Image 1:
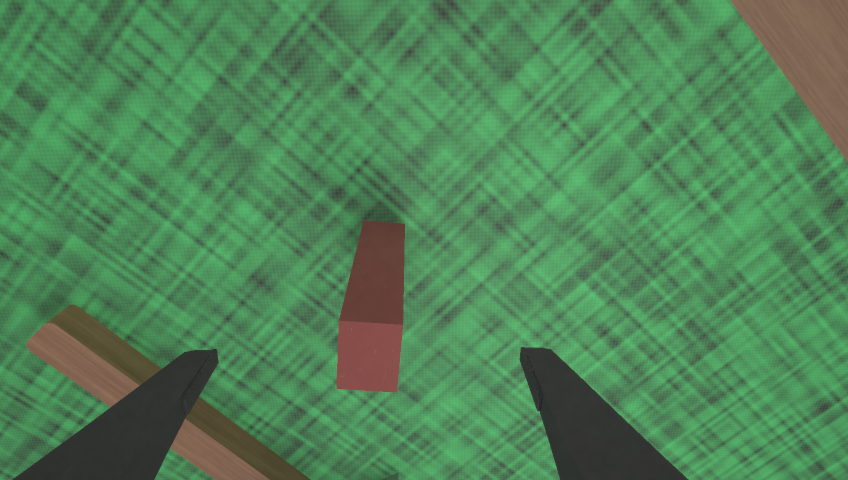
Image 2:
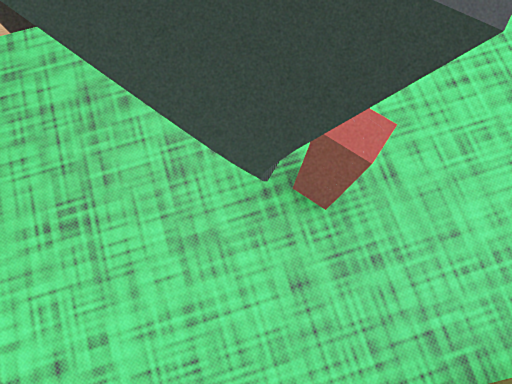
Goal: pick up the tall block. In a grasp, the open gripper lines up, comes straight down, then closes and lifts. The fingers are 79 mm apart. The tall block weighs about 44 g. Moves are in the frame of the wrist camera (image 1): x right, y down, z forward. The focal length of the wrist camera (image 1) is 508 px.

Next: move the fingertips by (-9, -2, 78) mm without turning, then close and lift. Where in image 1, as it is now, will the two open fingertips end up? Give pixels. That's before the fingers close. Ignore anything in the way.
(271, 307) and (462, 306)

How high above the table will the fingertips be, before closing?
46 mm

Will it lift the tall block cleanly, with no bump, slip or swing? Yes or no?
Yes

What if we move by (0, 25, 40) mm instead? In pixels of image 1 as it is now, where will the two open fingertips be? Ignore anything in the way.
(265, 402) and (497, 399)

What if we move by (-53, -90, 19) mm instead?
(66, 37) and (333, 40)

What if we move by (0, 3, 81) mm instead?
(296, 319) and (483, 318)

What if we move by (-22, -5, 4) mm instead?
(144, 334) and (437, 332)

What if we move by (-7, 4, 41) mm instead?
(247, 339) and (478, 337)

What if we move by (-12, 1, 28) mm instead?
(215, 338) and (465, 336)

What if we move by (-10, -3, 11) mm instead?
(198, 334) and (478, 332)
